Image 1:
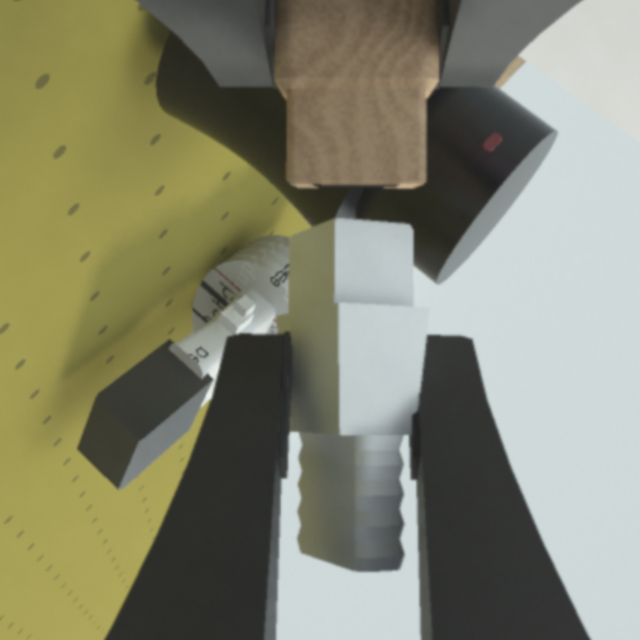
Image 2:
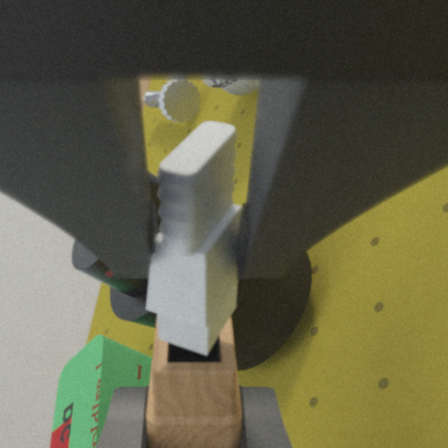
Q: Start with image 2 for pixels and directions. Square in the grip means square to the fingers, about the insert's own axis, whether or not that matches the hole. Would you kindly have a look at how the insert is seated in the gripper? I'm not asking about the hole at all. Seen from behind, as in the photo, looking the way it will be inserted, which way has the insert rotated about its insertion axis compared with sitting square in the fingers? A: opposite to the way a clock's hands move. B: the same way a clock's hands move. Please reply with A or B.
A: B

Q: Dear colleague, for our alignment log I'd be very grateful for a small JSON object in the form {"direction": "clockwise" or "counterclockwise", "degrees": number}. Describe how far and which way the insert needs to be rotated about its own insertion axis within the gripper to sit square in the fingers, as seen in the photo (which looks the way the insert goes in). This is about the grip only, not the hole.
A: {"direction": "counterclockwise", "degrees": 25}

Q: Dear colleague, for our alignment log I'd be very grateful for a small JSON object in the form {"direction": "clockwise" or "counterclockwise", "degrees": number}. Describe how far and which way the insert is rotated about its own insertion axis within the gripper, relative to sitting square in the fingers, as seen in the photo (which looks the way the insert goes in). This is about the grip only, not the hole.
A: {"direction": "clockwise", "degrees": 25}

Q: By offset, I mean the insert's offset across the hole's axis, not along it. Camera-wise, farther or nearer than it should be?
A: Nearer

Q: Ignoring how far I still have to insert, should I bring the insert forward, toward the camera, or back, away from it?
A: I should bring it back.

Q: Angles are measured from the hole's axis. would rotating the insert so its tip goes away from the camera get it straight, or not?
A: no

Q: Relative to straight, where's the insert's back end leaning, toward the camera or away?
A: It's leaning toward the camera.

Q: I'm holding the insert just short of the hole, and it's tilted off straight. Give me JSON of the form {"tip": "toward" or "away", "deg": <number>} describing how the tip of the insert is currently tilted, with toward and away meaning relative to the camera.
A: {"tip": "away", "deg": 11}

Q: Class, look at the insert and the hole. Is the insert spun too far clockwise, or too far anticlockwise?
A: clockwise

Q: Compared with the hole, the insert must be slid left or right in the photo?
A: Left

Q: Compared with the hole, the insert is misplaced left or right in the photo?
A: Right
